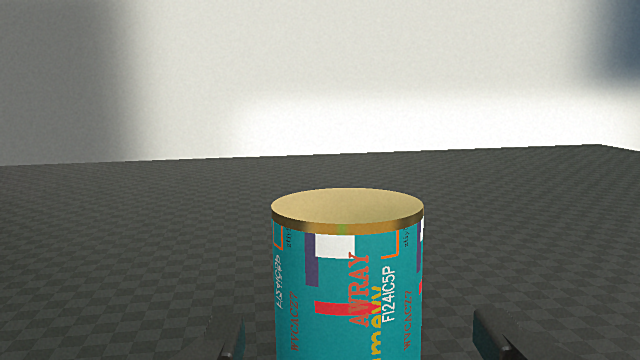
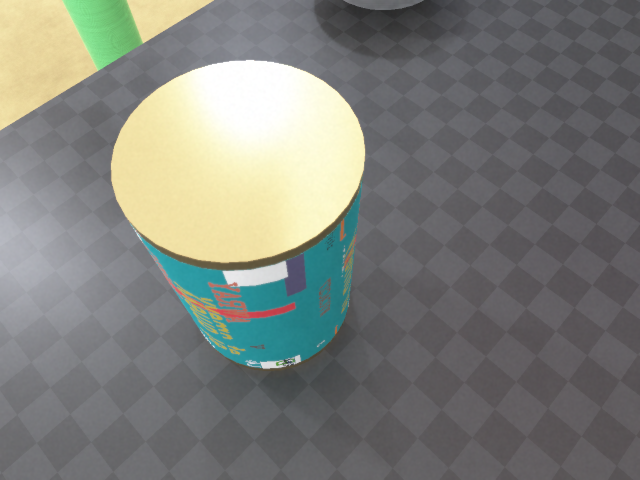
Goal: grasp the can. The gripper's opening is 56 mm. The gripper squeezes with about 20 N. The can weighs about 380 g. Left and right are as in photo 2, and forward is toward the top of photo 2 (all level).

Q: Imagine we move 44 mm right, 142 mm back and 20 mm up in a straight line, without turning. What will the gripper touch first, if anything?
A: Nothing
